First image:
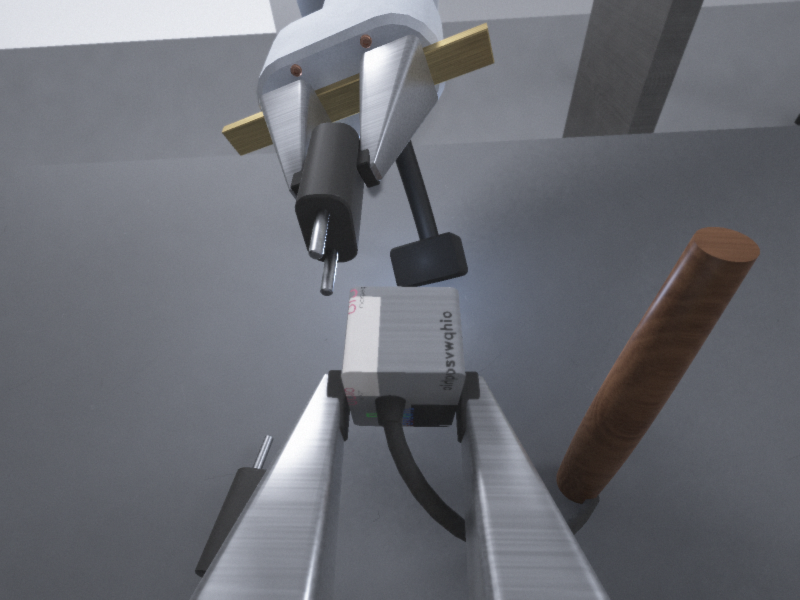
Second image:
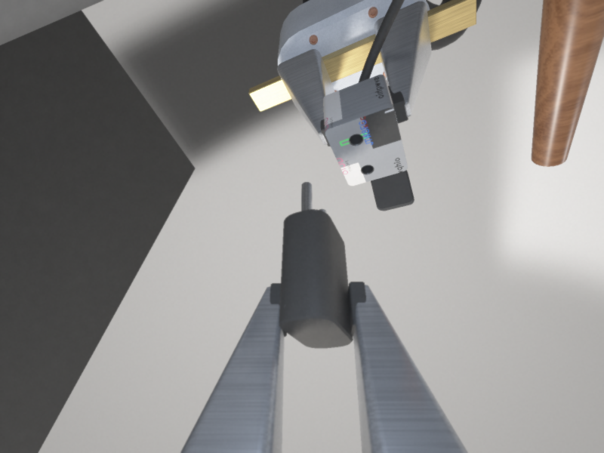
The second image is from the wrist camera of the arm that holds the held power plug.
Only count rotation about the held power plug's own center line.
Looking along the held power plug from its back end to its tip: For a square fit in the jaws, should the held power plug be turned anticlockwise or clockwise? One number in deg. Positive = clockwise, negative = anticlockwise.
19
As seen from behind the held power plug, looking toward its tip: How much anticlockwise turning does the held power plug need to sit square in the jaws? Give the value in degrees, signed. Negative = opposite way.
-19
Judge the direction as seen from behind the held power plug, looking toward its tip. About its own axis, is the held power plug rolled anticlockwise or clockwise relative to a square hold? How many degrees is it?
anticlockwise, 19°
